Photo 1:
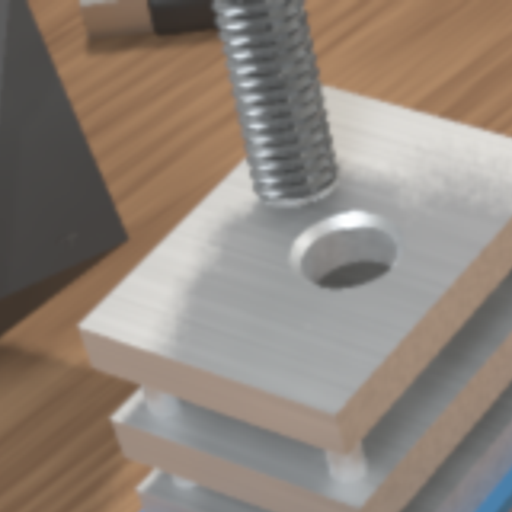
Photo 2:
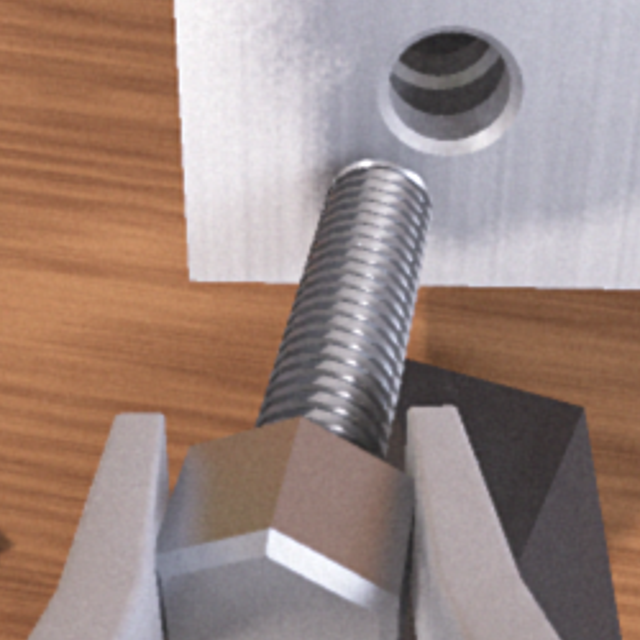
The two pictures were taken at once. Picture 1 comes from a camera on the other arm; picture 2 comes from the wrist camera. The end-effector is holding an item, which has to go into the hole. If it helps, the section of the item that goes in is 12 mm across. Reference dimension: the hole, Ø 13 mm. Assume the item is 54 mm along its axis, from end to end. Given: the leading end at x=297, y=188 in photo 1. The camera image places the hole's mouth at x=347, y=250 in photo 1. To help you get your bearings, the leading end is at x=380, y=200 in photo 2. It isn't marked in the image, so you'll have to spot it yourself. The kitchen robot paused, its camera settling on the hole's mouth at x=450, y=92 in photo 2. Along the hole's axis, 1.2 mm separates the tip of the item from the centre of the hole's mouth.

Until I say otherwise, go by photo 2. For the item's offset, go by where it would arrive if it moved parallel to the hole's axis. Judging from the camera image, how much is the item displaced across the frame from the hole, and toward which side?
8.5 mm toward the left
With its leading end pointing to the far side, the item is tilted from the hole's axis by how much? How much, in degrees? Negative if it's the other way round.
-5
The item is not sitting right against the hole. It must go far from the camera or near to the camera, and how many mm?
Near to the camera, by 11.9 mm.
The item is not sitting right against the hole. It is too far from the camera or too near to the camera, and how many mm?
Too far from the camera, by 11.9 mm.
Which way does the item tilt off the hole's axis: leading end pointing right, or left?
Right
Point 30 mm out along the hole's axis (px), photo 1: x=300, y=55
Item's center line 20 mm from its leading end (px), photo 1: x=267, y=45
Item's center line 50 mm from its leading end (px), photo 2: x=282, y=590
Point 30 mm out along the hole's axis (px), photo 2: x=474, y=250
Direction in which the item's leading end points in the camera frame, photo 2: [0.20, -0.54, 0.82]
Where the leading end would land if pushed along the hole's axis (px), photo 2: x=380, y=194
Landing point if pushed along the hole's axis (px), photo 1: x=299, y=195
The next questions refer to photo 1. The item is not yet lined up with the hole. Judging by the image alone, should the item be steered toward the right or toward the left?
Toward the right
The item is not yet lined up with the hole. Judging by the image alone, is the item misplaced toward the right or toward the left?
Toward the left
